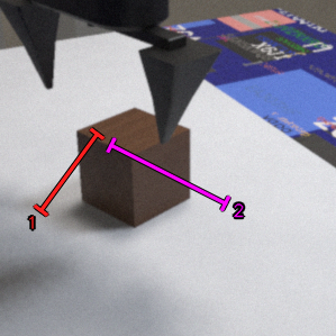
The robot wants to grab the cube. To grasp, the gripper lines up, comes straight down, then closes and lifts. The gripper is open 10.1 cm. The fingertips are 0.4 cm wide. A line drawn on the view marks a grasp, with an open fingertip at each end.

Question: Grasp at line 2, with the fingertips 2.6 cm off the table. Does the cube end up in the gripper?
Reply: Yes
